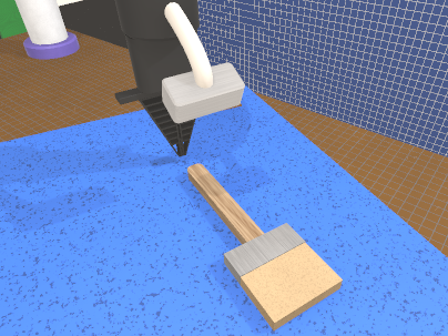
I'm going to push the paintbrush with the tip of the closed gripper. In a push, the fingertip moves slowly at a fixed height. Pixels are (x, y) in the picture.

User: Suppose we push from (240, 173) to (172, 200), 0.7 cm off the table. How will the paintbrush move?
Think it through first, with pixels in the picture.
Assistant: In the picture, it goes mostly left.
The center of mass is at (257, 243).
The push's line passes above the center of mass.
Pushing left, above the center of mass, turns it counterclockwise.
Answer: It slides, and turns counterclockwise by about 25° (seen from above).
